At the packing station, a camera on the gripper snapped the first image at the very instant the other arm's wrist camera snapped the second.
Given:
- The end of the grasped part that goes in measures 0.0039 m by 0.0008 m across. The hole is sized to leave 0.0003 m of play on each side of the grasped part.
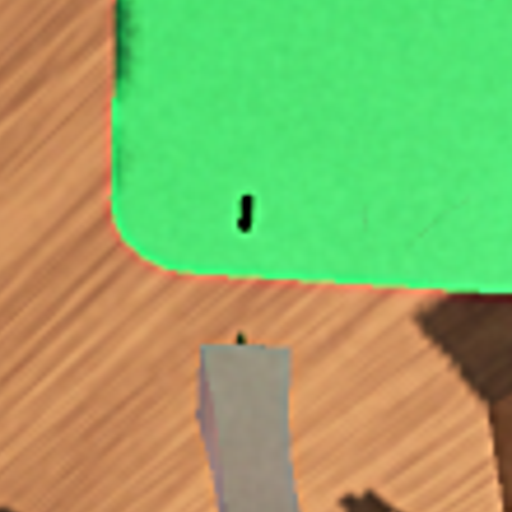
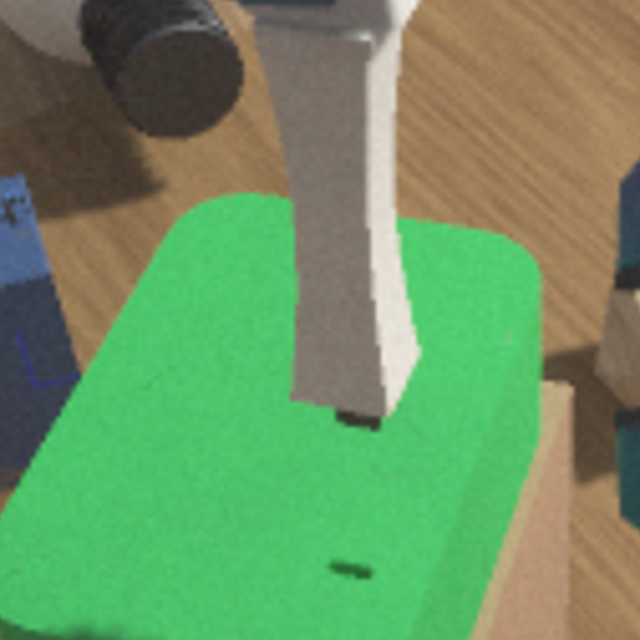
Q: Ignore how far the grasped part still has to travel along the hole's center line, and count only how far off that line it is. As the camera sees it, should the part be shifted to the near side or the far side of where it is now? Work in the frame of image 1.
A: the near side
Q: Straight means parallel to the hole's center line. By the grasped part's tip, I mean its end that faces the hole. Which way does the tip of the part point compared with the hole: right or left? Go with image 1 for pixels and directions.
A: Left
